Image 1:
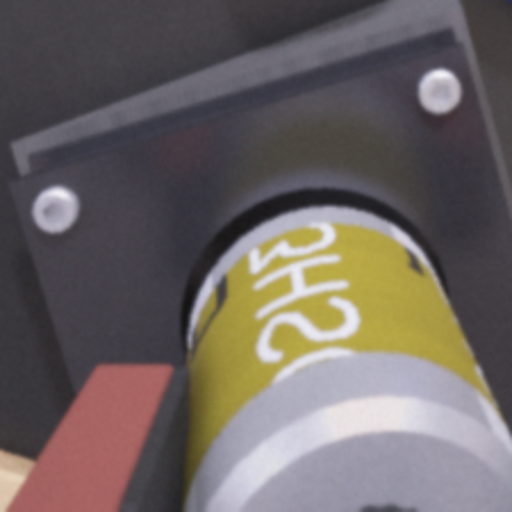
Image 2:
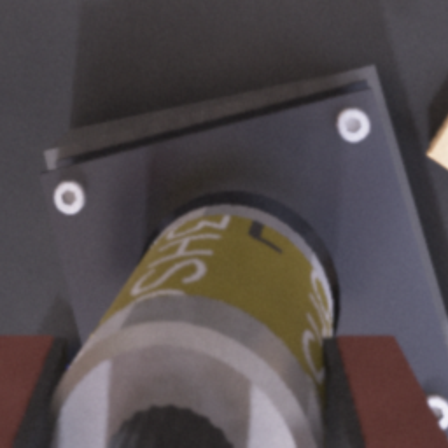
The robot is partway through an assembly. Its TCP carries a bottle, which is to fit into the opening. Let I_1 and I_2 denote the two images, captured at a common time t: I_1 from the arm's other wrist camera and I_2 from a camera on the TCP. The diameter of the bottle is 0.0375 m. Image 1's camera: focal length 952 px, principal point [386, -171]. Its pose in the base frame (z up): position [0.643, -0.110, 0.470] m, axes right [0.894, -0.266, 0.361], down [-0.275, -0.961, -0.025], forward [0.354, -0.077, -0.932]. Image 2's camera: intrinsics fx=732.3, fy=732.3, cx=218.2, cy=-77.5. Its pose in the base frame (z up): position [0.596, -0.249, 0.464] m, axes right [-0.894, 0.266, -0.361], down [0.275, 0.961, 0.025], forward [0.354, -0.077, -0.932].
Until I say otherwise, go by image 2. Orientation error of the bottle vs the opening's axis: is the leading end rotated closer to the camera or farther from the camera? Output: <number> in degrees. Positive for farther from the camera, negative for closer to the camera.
-2
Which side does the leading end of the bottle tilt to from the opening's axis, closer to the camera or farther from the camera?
closer
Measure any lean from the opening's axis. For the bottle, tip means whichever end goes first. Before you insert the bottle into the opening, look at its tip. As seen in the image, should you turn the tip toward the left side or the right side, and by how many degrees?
The left side, 4 degrees
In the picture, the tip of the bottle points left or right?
right
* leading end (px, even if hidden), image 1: [317, 326]
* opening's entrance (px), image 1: [316, 319]
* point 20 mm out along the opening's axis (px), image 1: [320, 406]
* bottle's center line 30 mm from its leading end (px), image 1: [345, 465]
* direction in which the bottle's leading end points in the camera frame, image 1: [-0.18, -0.03, 0.98]
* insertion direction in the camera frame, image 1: [-0.10, -0.05, 0.99]
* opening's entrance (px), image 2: [235, 296]
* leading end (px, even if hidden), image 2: [234, 299]
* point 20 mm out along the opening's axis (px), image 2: [226, 350]
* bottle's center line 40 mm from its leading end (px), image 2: [188, 434]
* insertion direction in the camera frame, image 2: [0.10, 0.05, 0.99]
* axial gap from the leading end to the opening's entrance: 2 mm
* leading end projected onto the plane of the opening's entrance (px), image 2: [235, 295]
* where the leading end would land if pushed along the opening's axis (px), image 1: [317, 320]
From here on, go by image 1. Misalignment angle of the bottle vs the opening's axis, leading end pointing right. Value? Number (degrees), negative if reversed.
-5
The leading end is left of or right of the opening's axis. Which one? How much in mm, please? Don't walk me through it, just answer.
0 mm
